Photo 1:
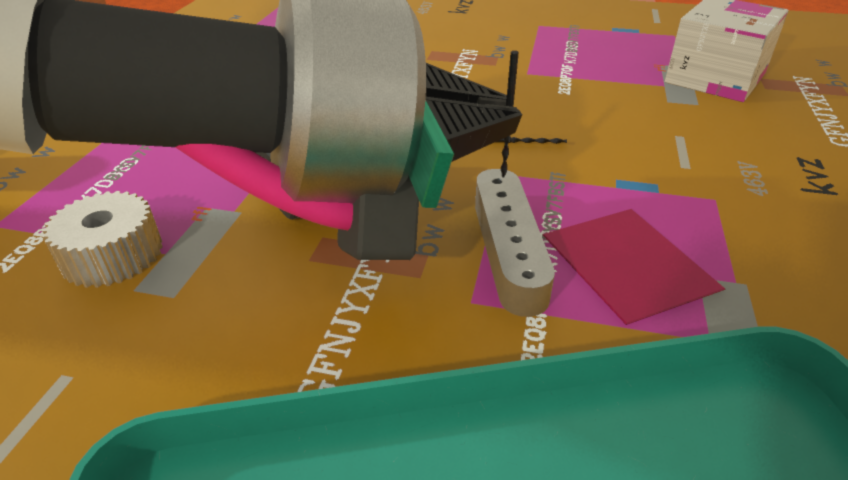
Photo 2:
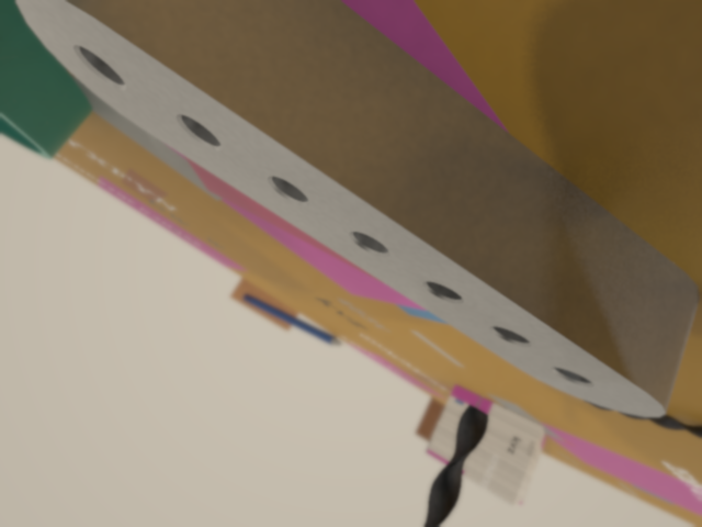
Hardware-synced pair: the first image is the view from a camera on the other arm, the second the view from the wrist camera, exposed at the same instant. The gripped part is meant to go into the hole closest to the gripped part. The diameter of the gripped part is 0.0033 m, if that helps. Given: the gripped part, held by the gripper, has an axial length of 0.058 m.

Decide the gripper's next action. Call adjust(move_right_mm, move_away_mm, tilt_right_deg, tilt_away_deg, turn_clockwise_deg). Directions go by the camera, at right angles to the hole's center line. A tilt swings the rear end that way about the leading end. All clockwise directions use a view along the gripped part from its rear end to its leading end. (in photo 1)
adjust(-0.1, -0.1, 0, 0, 0)
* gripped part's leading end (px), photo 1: [503, 175]
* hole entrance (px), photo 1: [501, 194]
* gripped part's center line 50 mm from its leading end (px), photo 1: [512, 70]
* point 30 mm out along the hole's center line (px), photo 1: [506, 137]
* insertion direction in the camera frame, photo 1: [0.01, 0.78, 0.63]
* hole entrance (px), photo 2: [510, 336]
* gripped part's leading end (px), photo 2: [479, 409]
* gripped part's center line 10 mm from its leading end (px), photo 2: [445, 490]
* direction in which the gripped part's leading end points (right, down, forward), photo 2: [0.47, -0.85, 0.25]
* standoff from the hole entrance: 10.1 mm
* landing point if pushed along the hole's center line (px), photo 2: [509, 336]
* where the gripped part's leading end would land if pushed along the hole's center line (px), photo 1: [501, 194]
